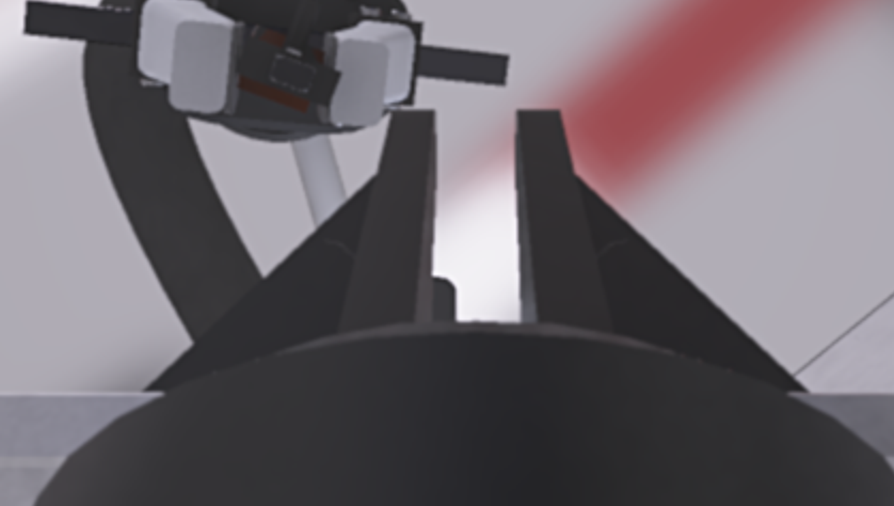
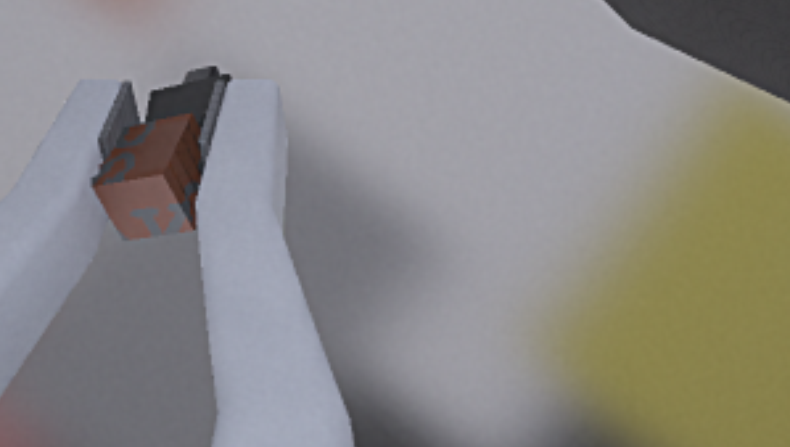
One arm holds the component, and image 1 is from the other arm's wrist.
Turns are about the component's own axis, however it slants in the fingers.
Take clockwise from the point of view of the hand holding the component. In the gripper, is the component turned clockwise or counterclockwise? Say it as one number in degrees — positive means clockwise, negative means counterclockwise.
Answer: -15
